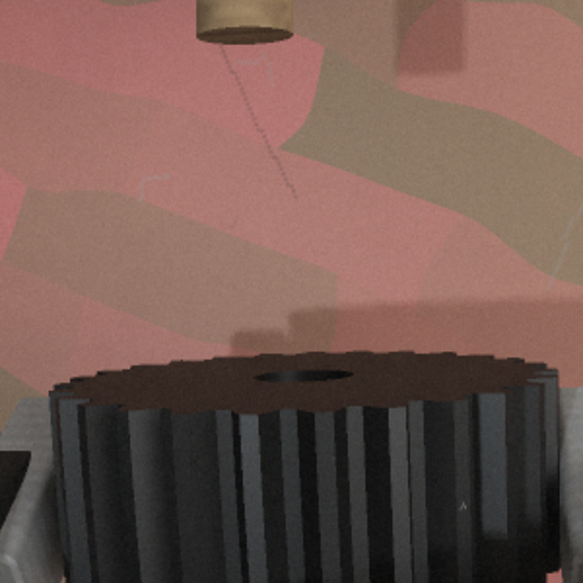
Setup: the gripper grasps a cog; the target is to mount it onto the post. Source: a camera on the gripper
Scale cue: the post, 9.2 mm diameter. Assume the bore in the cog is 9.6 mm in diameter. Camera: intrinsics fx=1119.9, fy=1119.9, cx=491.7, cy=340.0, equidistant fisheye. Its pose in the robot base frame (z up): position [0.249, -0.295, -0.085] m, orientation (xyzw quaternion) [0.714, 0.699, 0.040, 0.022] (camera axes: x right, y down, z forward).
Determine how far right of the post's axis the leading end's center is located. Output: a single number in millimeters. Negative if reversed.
5
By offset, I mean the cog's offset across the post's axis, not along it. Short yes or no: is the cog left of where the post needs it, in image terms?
No
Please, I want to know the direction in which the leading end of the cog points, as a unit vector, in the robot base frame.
[-1.00, 0.00, 0.00]
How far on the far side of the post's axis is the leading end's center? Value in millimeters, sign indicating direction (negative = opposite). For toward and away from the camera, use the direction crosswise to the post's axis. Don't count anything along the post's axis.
1
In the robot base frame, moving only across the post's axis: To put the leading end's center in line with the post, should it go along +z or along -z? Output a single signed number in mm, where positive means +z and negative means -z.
2
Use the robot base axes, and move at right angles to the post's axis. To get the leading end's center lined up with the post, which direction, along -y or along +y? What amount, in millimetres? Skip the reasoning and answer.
-y, 5 mm
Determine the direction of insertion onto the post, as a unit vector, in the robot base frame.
[-1.00, 0.00, 0.00]
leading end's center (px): (303,375)
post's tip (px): (244,35)
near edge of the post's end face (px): (243,26)
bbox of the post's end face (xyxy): [196, 26, 293, 44]
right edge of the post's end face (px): (293,35)
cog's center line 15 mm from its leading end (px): (310,529)
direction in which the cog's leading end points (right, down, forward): [-0.02, -1.00, -0.09]
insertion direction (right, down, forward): [-0.02, -1.00, -0.09]
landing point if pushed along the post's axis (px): (296,36)
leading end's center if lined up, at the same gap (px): (252,379)
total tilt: 0°
